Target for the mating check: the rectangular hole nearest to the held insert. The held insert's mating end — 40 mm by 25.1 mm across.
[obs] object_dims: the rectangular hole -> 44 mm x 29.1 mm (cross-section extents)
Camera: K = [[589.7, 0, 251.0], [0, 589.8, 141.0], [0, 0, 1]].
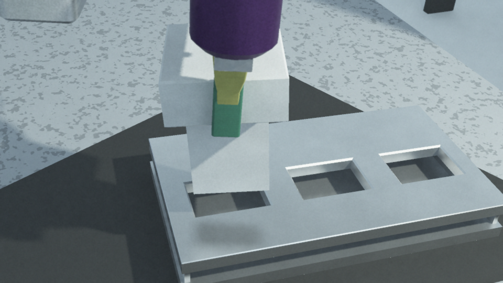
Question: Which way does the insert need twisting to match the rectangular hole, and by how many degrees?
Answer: Counterclockwise, 13.9°
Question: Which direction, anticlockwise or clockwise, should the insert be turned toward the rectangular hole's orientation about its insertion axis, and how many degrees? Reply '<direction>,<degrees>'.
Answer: anticlockwise,13.9
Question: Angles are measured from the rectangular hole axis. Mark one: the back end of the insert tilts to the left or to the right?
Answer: left
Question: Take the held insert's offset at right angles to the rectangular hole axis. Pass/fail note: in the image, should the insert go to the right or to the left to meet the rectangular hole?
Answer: To the left
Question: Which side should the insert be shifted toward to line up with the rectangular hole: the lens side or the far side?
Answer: the far side
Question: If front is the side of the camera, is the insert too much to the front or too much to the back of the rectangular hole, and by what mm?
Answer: Too much to the front, 11 mm.
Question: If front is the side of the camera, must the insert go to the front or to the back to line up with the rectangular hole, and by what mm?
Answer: To the back, 11 mm.
